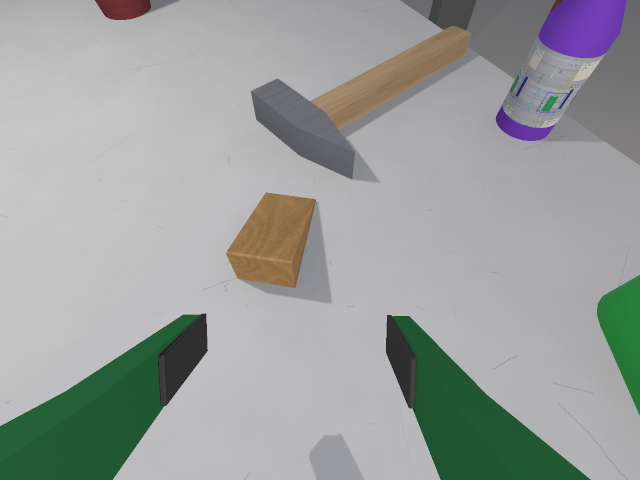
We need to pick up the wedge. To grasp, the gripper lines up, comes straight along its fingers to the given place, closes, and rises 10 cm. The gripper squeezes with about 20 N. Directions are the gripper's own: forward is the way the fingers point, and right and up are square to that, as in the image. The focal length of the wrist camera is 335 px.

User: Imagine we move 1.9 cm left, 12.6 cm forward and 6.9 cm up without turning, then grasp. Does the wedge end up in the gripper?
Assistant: No.
